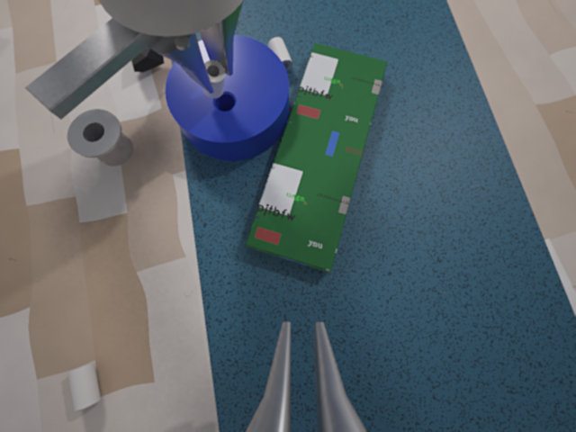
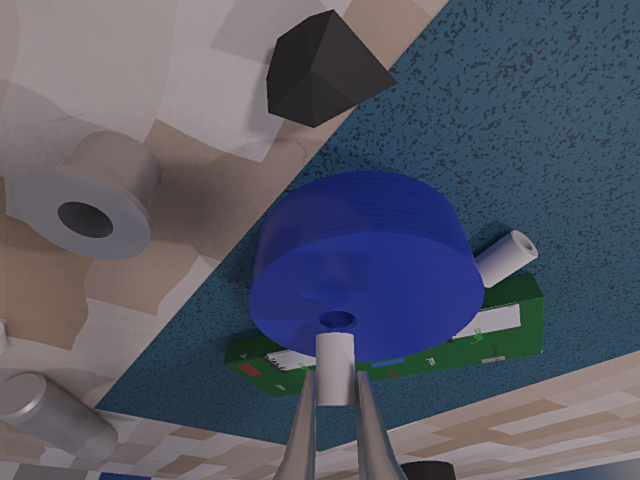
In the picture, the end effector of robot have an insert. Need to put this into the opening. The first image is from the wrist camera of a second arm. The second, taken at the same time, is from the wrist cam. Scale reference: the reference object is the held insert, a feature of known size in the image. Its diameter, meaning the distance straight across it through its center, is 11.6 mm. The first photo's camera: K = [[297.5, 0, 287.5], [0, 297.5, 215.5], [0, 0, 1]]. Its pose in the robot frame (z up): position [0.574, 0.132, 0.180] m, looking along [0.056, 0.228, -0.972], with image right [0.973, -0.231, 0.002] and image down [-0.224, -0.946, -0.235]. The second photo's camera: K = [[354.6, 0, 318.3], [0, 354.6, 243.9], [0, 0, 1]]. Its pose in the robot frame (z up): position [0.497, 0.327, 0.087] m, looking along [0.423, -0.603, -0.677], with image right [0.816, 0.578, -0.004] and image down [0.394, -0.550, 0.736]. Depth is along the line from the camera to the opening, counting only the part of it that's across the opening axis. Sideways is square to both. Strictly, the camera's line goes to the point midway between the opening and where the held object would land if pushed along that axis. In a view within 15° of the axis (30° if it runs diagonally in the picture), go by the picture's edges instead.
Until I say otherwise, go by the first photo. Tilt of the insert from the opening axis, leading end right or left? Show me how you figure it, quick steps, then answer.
Leading end at (213, 88)
10 mm back along its center line: (213, 79)
If it were straight, that would be at (208, 75)
The difference has a component of 3.0 px right
At about 1.89 px/mm, that's 3.0 / 1.89 = 1.6 mm
Its rear end leans asin(1.6 / 10) = 9° that way, so its leading end points left
Answer: left

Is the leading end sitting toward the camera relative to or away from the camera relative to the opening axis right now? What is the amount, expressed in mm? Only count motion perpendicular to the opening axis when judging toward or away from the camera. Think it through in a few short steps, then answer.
The first photo: leading end at (213, 88), opening at (224, 101)
The second photo: leading end at (334, 335), opening at (336, 322)
Let g be the gap along the axis, d the offset away from the first photo's camera, and s the offset to the right in the first photo
s ≈ -3.6 mm
In the first photo it looks 8.4 mm out along the axis: 0.59 g + 0.81 d + 0.01 s = 8.4
In the second photo it looks 4.2 mm out along the axis: 0.86 g - 0.43 d + 0.26 s = 4.2
Solving: g = 8.2 mm, d = 4.4 mm
Answer: away, 4.4 mm

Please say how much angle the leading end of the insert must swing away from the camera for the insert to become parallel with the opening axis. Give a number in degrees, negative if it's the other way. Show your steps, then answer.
Leading end at (213, 88)
10 mm back along its center line: (213, 79)
If it were straight, that would be at (208, 75)
The difference has a component of 4.5 px toward the camera
At about 1.61 px/mm, that's 4.5 / 1.61 = 2.8 mm
Its rear end leans asin(2.8 / 10) = 16° that way, so its leading end points away from the camera
Answer: -16

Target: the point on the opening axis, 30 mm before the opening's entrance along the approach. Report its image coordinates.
(212, 64)

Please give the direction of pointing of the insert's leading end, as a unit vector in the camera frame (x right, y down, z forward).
[-0.25, 0.02, 0.97]

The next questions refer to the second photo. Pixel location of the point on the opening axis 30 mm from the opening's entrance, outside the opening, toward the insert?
(339, 416)

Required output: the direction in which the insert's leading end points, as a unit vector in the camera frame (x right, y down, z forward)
[0.00, -0.91, 0.41]

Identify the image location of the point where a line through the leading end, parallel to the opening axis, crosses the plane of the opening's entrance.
(334, 313)

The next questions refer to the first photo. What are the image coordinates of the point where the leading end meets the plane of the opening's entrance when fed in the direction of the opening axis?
(216, 97)

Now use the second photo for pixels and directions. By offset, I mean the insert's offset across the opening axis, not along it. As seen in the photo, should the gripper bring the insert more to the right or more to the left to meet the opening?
It should bring it more to the right.

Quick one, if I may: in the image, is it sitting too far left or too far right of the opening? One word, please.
left

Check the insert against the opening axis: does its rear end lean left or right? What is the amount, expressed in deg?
0°
